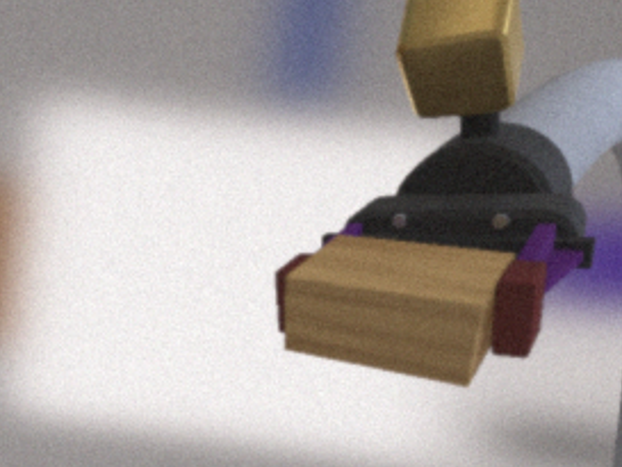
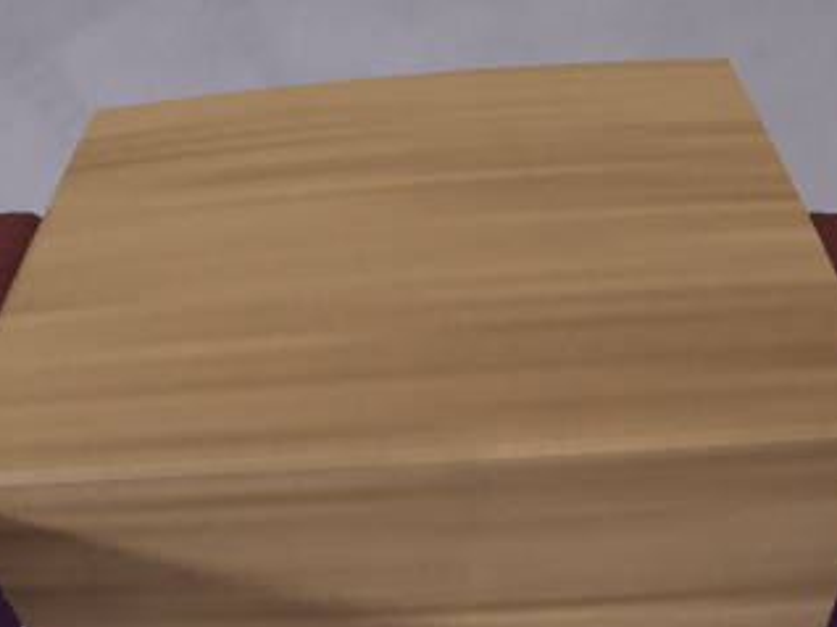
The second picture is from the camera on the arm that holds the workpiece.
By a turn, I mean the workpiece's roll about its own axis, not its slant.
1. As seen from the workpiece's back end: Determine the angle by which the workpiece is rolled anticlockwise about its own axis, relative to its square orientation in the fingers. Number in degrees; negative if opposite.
5
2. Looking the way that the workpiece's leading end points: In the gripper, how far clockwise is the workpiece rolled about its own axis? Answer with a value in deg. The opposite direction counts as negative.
-5
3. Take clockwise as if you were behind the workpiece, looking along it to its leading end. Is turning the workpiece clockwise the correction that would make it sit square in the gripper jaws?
yes
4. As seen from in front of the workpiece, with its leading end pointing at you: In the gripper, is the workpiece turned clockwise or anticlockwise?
clockwise
